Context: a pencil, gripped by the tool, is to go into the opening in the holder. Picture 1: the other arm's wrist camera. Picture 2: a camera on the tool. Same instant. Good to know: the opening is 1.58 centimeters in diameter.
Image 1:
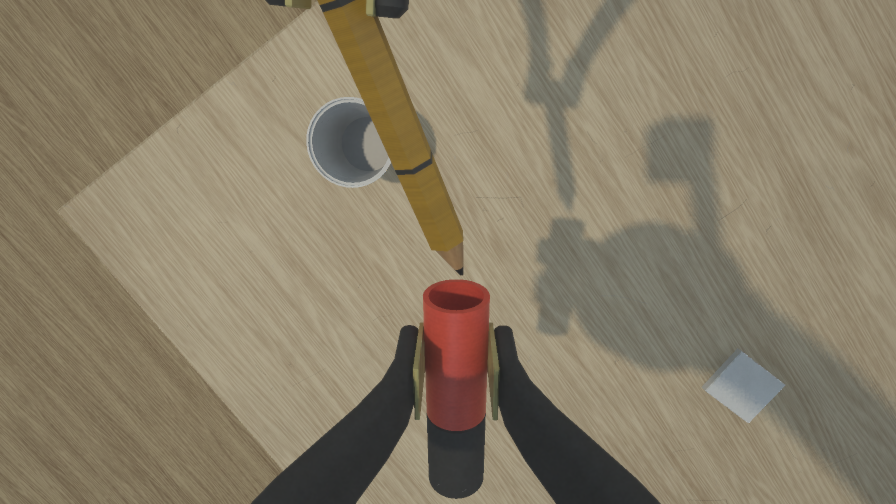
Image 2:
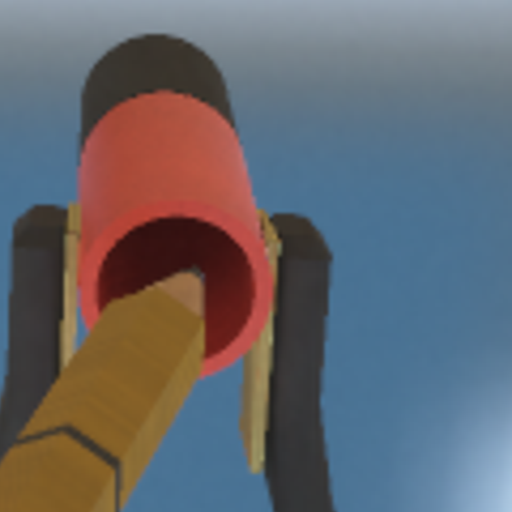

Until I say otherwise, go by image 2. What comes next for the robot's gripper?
Swing the pencil's tail end 20.4° to the right and 7.5° toward the viewer, pivoting on its leading end. Shift the pencil 0.0023 m to the left and 0.0035 m away from the viewer. Then slide it straight in.
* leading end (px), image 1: (461, 274)
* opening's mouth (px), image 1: (456, 295)
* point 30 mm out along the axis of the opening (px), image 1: (456, 195)
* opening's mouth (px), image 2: (175, 291)
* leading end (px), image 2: (196, 271)
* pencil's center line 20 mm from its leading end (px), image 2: (131, 374)
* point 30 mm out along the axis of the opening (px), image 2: (188, 406)
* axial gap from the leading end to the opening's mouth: 0.0047 m
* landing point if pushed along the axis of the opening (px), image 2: (193, 256)
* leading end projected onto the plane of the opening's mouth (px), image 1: (461, 288)
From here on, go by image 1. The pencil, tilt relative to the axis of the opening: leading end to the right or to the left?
right
